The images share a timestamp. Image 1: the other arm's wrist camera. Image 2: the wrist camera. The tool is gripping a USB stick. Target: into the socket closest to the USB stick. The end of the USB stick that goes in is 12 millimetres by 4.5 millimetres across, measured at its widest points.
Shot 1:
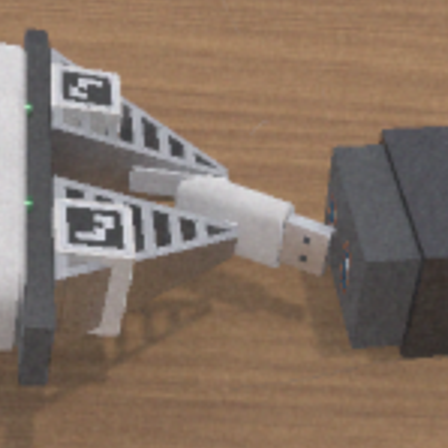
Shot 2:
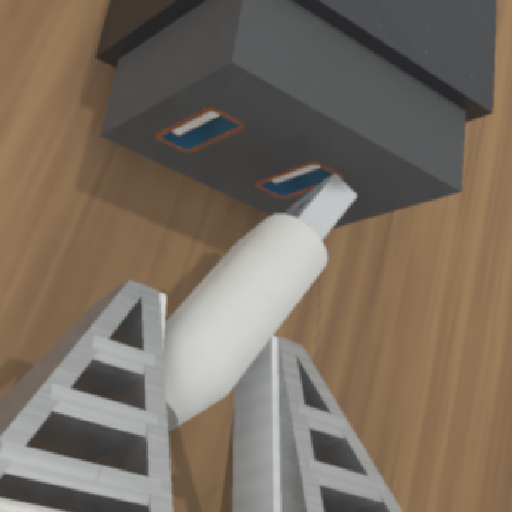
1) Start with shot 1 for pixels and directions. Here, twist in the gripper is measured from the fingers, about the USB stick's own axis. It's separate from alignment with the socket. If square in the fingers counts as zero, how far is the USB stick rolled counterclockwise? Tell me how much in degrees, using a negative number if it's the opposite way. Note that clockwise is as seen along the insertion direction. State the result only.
13
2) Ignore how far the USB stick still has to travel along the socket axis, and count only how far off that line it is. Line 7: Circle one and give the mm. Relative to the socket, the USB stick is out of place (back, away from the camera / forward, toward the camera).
Forward, toward the camera, 4.3 mm
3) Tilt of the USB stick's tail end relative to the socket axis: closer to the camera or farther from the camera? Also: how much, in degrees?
23 degrees farther
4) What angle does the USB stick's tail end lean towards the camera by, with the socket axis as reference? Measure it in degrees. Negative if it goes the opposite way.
-23
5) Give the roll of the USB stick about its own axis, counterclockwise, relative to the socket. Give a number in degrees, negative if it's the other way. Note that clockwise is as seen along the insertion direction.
13
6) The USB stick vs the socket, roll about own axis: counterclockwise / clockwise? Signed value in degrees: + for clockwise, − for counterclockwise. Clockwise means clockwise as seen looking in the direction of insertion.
-13
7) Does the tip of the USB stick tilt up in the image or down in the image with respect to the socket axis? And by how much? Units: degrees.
23 degrees down
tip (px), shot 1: [329, 252]
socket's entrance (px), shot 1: [345, 268]
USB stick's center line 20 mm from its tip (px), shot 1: [255, 226]
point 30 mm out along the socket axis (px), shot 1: [228, 277]
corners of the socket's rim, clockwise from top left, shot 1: [345, 243], [349, 257], [344, 292], [340, 278]
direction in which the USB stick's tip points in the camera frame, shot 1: [0.92, 0.36, -0.17]
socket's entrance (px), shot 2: [297, 181]
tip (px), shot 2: [322, 201]
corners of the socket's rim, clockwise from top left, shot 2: [257, 184], [314, 163], [340, 177], [282, 196]
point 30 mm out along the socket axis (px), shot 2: [269, 382]
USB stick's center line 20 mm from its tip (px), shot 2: [247, 292]
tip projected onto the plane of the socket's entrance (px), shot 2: [326, 171]
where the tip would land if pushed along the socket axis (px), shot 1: [347, 251]
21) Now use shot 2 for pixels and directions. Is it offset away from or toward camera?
Toward
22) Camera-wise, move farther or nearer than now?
Farther
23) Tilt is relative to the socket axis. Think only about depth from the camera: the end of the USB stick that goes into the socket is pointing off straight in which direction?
Away from the camera
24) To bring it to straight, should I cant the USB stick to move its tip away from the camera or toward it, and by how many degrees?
Tip toward the camera, 23°
